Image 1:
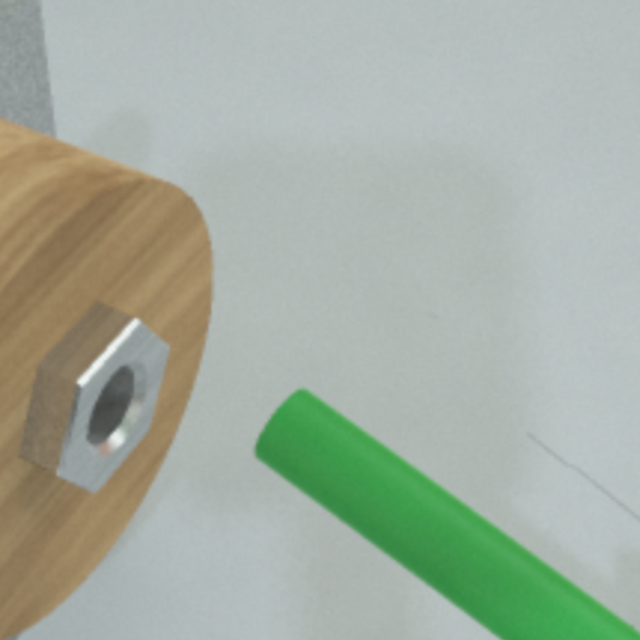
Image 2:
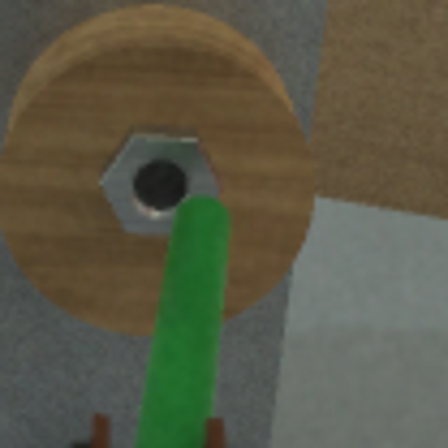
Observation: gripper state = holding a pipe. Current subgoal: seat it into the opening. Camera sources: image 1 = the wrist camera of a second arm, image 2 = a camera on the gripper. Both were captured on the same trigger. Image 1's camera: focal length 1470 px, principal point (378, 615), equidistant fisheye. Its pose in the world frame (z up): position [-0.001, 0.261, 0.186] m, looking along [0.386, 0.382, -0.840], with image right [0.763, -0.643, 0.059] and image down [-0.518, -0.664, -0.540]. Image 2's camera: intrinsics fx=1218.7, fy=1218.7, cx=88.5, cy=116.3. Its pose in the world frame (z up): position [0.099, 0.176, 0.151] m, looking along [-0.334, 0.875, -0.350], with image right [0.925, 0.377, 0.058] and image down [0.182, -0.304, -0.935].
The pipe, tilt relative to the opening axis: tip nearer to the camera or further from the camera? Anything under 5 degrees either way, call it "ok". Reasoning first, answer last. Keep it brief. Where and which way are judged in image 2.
Tip at (202, 220)
30 mm back along its center line: (184, 350)
If it were straight, that would be at (219, 324)
The difference has a component of 23.8 px further from the camera
At about 7.0 px/mm, that's 23.8 / 7.0 = 3.4 mm
Its back end leans asin(3.4 / 30) = 7° that way, so its tip points nearer to the camera
Answer: nearer
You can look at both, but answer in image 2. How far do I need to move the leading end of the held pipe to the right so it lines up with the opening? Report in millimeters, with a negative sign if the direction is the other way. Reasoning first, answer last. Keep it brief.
Tip at (202, 220), opening at (161, 188)
Gap along the axis ≈ 16.3 mm
Pushed straight in, it lands at (194, 176)
Its miss has a component of 34.8 px to the right
Scale that way ≈ 6.27 px/mm
Offset = 34.8 / 6.27 = 5.6 mm
Answer: -5.6
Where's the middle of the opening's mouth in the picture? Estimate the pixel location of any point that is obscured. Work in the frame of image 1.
(117, 409)
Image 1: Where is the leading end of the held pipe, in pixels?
(281, 423)
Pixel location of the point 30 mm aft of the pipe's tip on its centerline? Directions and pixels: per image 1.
(527, 604)
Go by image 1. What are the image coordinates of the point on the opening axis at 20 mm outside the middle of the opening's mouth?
(286, 488)
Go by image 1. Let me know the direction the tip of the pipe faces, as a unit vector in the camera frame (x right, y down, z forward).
[-0.79, -0.59, 0.16]
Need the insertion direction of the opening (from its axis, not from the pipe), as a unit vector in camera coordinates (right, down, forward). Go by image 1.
[-0.88, -0.43, 0.22]
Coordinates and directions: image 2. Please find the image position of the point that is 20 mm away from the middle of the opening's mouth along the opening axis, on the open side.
(166, 244)
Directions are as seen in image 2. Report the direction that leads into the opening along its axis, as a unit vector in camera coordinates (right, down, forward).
[0.02, -0.35, 0.94]
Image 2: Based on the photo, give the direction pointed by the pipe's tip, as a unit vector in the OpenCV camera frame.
[0.15, -0.47, 0.87]
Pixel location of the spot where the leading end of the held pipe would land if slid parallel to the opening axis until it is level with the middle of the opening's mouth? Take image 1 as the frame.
(144, 361)
